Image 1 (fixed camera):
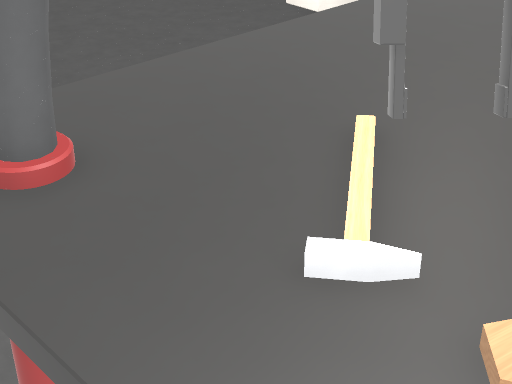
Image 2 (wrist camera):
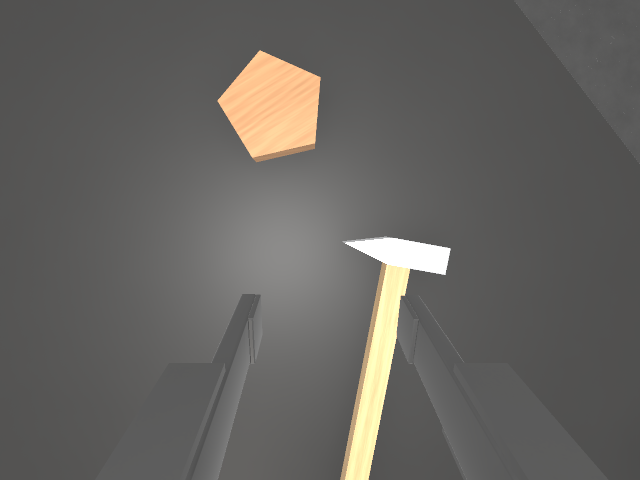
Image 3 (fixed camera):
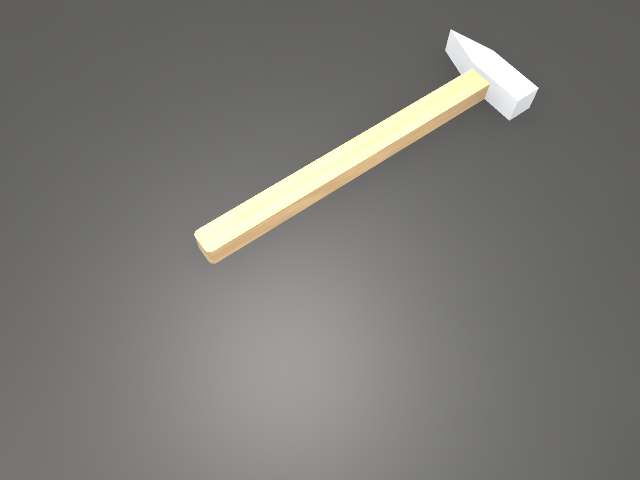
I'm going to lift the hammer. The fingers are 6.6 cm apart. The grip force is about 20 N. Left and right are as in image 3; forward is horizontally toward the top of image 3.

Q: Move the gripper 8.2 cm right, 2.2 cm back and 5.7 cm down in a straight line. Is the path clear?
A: Yes.
